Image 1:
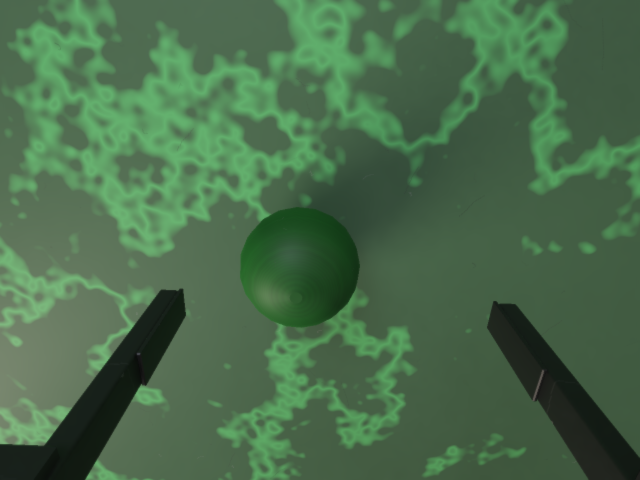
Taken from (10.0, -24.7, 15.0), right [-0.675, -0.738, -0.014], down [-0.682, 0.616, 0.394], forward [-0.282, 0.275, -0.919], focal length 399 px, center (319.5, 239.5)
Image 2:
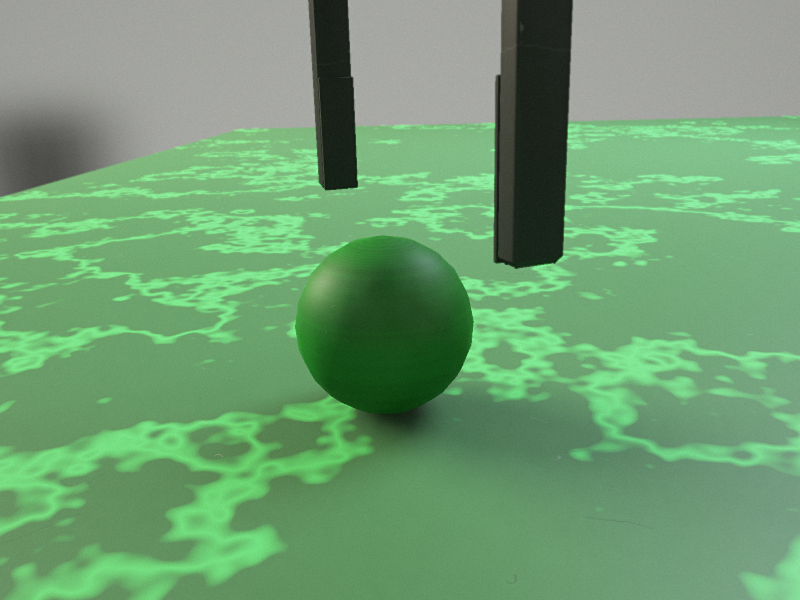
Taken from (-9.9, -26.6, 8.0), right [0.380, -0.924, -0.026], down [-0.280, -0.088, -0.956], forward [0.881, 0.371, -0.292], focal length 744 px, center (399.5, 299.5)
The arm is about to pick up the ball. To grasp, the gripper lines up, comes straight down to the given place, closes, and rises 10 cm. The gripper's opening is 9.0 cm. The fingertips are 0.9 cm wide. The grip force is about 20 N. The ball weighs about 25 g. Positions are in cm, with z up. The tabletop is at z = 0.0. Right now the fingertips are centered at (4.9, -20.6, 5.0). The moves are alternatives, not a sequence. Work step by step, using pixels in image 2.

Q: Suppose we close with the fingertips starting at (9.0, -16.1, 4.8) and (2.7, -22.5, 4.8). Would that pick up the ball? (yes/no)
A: Open fingertips: (315, 188) and (459, 250)
Their height above the table: 4.8 cm
Way in: clear.
Between the pads: nothing. They close 0.6 cm short of it.
Answer: no

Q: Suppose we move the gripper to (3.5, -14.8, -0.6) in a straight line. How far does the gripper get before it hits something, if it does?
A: Path of the gripper's tip: (408, 215) to (175, 436)
Height above the table: 5.0 cm to -0.6 cm
After 7.4 cm, a finger hits the table at (256, 502).
Answer: About 7.4 cm
